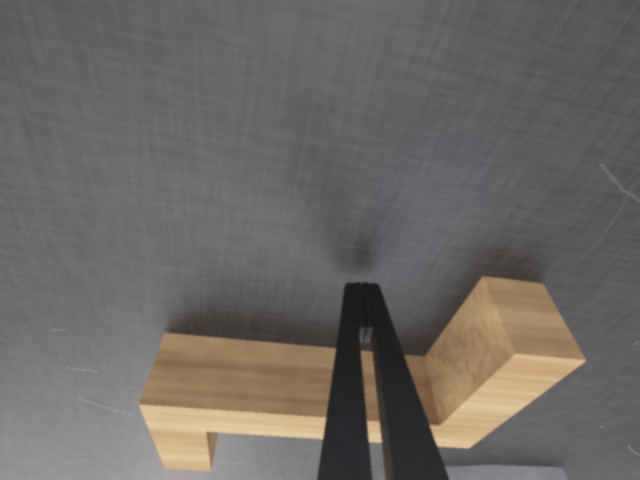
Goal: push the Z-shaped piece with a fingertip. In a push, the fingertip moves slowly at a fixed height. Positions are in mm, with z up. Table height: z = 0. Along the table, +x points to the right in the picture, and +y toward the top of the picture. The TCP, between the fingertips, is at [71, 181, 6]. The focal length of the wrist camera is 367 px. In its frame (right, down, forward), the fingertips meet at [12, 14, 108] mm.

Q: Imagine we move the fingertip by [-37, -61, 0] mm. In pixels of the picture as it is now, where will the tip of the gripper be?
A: [258, 382]

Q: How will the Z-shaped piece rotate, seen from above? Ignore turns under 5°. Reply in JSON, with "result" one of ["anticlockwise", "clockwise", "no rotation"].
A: {"result": "anticlockwise"}
